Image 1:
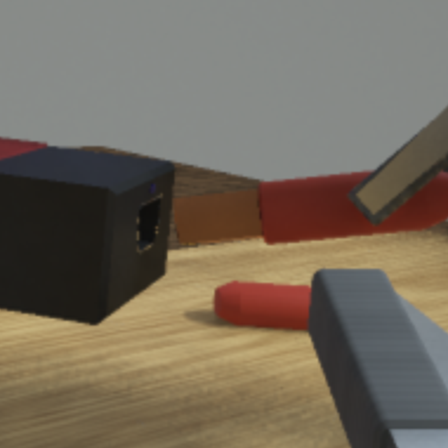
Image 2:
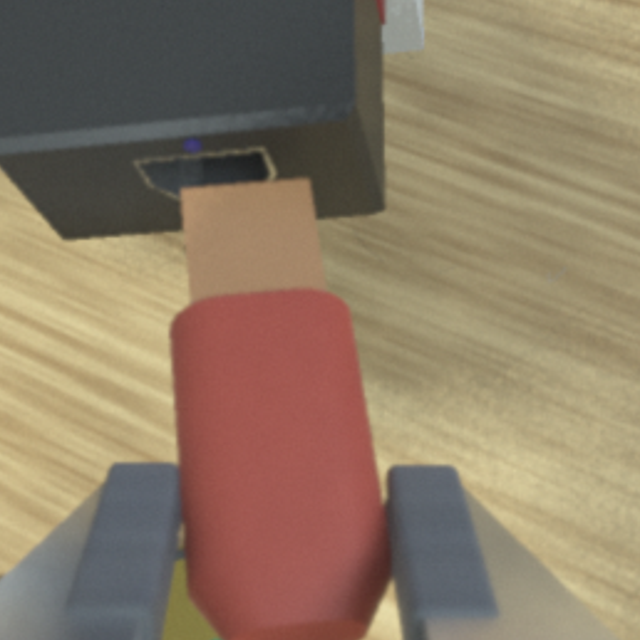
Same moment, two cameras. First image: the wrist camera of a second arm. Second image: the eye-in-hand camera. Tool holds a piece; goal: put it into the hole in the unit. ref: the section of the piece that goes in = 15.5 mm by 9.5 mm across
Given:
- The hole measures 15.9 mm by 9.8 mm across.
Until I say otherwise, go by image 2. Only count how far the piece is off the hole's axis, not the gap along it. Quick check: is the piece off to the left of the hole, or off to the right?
It's off to the right.

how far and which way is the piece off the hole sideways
4.7 mm right

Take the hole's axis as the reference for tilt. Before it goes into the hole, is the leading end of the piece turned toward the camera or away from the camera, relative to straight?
away

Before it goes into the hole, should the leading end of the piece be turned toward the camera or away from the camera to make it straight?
toward

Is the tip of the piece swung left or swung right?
It's swung left.

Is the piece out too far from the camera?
No

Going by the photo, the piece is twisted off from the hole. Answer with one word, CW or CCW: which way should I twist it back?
CCW
